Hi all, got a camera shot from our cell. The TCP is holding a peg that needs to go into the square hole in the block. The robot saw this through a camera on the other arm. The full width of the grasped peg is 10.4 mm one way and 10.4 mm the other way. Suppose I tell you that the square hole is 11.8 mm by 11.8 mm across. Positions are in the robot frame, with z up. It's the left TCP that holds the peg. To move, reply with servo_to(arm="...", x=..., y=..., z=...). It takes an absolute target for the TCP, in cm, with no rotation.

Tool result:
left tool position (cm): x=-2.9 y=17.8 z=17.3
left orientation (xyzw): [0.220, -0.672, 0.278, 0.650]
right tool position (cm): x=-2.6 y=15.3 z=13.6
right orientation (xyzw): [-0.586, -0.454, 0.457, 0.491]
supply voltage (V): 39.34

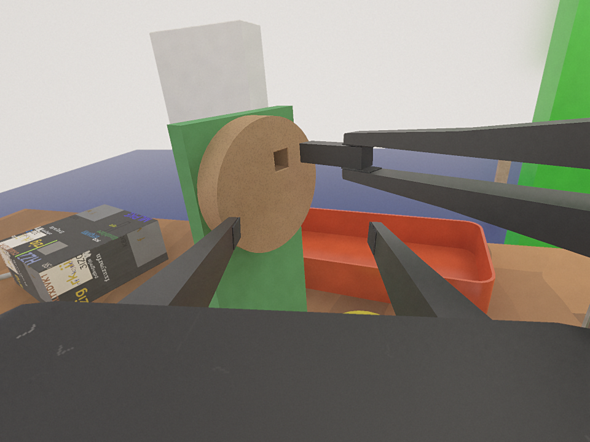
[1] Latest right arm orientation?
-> [-0.586, -0.454, 0.457, 0.491]
